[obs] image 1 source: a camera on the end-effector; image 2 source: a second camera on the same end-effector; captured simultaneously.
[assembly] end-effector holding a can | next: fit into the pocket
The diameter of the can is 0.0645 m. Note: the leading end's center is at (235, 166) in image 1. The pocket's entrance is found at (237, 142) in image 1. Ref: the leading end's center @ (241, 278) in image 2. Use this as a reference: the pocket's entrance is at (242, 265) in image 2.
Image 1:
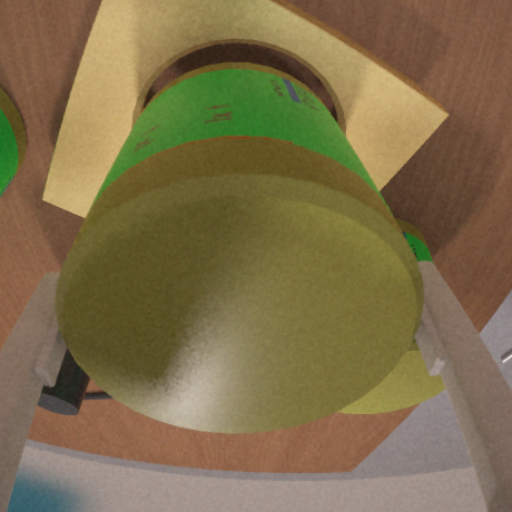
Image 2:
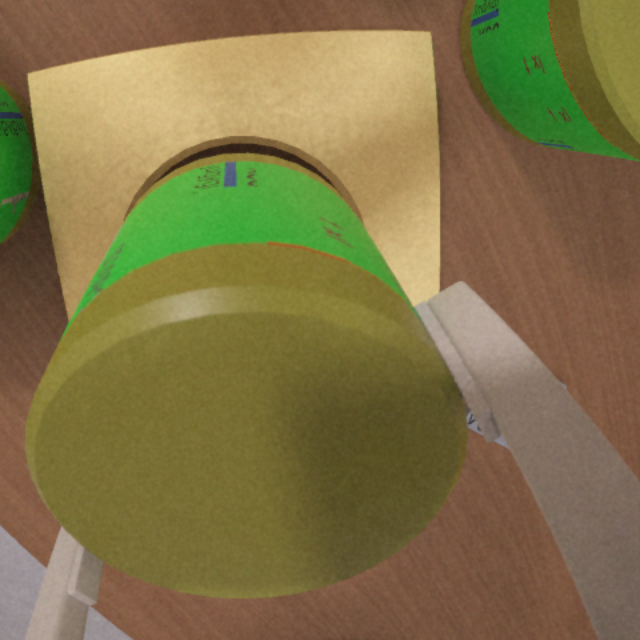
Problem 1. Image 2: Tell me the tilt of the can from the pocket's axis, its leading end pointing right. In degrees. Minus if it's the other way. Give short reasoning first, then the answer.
Leading end at (241, 278)
50 mm back along its center line: (245, 412)
If it were straight, that would be at (236, 366)
The difference has a component of 9.2 px right
At about 6.15 px/mm, that's 9.2 / 6.15 = 1.5 mm
Its rear end leans asin(1.5 / 50) = 2° that way, so its leading end points left
Final answer: -2

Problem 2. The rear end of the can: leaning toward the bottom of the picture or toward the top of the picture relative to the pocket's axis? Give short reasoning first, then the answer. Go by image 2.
Leading end at (241, 278)
50 mm back along its center line: (245, 412)
If it were straight, that would be at (236, 366)
The difference has a component of 47.5 px toward the bottom of the picture
At about 5.38 px/mm, that's 47.5 / 5.38 = 8.8 mm
Its rear end leans asin(8.8 / 50) = 10° that way, so its leading end points toward the top of the picture
Final answer: Down

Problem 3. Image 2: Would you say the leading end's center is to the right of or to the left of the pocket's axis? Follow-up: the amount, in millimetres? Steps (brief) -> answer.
Leading end at (241, 278), pocket at (242, 265)
Gap along the axis ≈ 13.3 mm
Pushed straight in, it lands at (242, 264)
Its miss has a component of 0.3 px left
Scale that way ≈ 3.64 px/mm
Offset = 0.3 / 3.64 = 0.1 mm
Final answer: Left, 0.1 mm
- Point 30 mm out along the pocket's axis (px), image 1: (231, 202)
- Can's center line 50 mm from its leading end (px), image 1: (239, 278)
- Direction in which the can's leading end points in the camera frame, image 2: [-0.01, -0.54, 0.84]
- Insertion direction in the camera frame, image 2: [0.02, -0.38, 0.92]
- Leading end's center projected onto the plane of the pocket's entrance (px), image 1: (238, 142)

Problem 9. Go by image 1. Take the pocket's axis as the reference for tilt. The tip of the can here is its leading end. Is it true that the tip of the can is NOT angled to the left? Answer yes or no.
no

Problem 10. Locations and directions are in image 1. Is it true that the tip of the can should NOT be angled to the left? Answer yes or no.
yes
